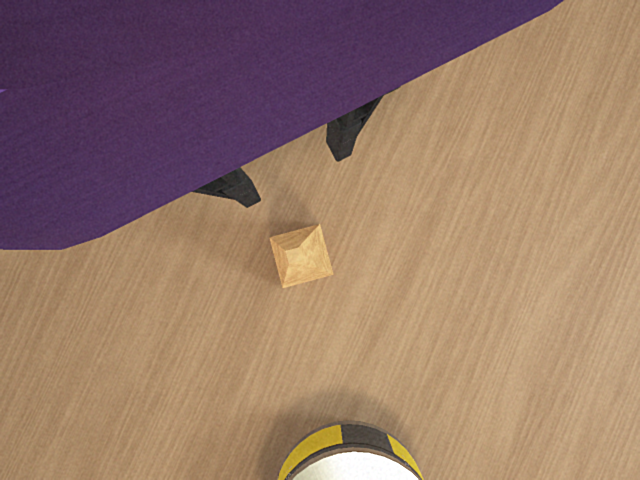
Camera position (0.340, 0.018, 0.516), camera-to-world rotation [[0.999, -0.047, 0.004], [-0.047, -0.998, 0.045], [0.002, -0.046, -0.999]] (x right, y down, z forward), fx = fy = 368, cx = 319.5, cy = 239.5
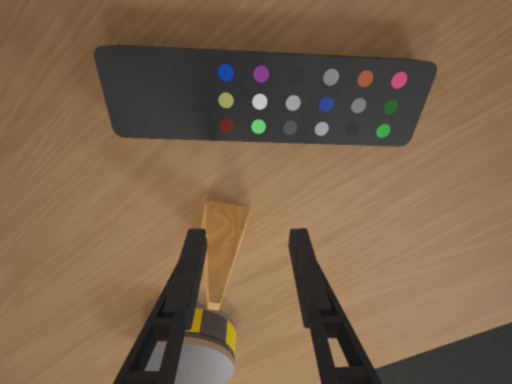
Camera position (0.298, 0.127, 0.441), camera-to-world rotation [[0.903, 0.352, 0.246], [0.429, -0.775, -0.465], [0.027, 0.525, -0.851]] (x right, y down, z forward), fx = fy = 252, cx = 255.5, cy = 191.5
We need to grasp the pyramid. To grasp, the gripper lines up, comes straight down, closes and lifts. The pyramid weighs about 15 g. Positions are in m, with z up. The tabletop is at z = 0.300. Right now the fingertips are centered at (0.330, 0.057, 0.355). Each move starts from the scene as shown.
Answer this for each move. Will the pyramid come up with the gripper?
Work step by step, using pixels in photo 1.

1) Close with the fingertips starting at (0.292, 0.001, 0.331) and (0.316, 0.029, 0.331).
Open fingertips: (226, 295) and (271, 236)
Their height above the table: 0.031 m
Way in: a finger hits the pyramid at (280, 242).
Answer: No

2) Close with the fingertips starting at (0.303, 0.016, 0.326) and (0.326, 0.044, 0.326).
Open fingertips: (247, 264) and (291, 207)
Their height above the table: 0.026 m
Way in: clear.
The fingers overlap it by 0.001 m from their tips.
They only catch its edge, so the first finger pushes it aside.
Answer: No

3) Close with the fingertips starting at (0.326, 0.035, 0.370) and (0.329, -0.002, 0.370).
Open fingertips: (282, 215) and (293, 308)
Their height above the table: 0.070 m
Way in: clear.
Between the pads: nothing. They close 0.004 m short of it.
Answer: No

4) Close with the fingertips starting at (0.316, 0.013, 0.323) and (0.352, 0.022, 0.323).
Open fingertips: (274, 269) and (341, 248)
Their height above the table: 0.023 m
Way in: clear.
The fingers overlap it by 0.043 m from their tips.
Width at the pads: 0.021 m
Once gripped, the pads press on it about 10° from head-on.
Weight: about 15 g
Center of mass: (299, 255), 0.003 m horizontally from the middle of where it's gripped
The pads can hold that.
Answer: Yes

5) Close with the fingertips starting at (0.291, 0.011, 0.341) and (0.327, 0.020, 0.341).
Open fingertips: (218, 277) and (293, 254)
Their height above the table: 0.041 m
Way in: a finger hits the pyramid at (300, 255).
Answer: No

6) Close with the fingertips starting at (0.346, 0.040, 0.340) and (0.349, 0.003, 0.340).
Open fingertips: (330, 211) and (339, 288)
Their height above the table: 0.040 m
Way in: clear.
Between the pads: nothing. They close 0.006 m to the side of it.
Answer: No
